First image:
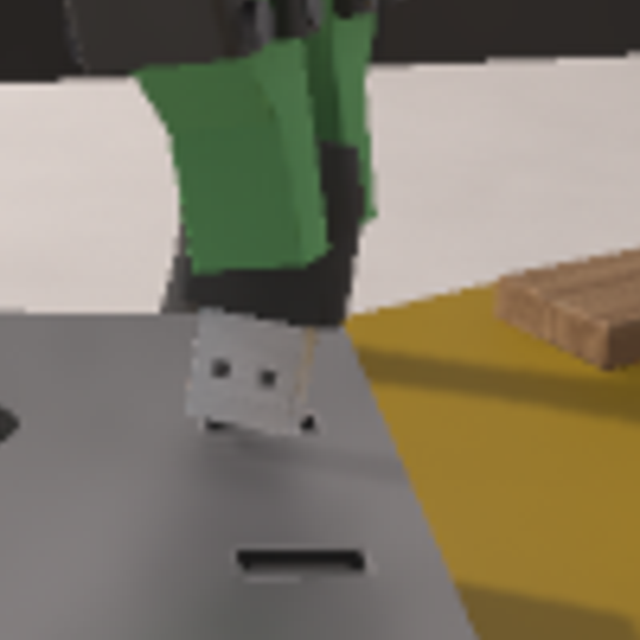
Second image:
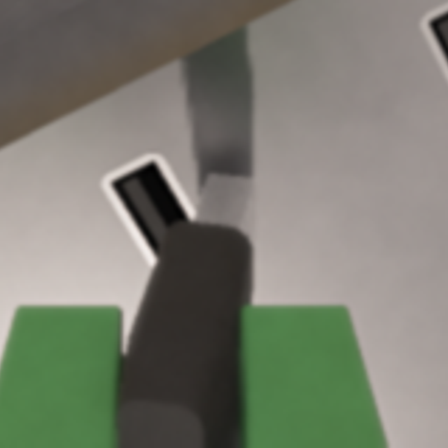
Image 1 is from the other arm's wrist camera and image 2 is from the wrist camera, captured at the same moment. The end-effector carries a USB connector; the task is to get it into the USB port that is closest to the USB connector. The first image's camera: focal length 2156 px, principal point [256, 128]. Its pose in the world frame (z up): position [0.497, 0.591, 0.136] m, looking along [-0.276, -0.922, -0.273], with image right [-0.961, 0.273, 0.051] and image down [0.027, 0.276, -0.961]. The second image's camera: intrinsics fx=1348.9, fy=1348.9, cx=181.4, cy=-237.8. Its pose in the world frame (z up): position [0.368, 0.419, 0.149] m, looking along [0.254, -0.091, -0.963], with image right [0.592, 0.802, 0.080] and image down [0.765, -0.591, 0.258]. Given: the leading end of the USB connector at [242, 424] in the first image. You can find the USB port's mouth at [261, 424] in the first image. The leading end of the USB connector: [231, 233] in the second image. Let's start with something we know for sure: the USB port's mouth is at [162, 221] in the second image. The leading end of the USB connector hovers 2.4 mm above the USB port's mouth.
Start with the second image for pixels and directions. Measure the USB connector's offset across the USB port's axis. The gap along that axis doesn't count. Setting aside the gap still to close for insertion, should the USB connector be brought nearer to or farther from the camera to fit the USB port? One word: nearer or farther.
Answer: nearer
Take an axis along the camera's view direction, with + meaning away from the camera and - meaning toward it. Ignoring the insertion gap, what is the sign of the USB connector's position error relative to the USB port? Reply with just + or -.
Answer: +
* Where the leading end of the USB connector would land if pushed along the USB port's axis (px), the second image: [228, 218]
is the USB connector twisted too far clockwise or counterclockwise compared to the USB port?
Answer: clockwise
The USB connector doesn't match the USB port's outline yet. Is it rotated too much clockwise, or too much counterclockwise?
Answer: It's rotated too much clockwise.
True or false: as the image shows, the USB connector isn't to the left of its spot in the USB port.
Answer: True
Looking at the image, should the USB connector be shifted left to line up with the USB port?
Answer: Yes
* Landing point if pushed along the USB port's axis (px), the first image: [241, 444]
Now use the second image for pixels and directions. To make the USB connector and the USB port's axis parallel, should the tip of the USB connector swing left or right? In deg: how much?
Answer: 15 degrees left
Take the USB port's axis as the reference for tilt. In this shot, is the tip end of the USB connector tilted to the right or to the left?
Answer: It's tilted to the right.
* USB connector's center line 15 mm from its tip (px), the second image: [202, 339]
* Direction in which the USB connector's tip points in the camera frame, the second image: [0.19, -0.24, 0.95]
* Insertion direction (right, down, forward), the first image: [-0.05, 0.96, 0.27]
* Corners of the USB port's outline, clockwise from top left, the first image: [203, 415], [313, 415], [320, 433], [208, 433]
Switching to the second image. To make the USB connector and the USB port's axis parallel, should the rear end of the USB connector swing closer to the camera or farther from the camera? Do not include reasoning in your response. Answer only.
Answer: Farther
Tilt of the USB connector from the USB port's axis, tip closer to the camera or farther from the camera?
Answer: Farther
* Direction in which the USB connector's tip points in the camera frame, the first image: [-0.16, 0.99, 0.02]
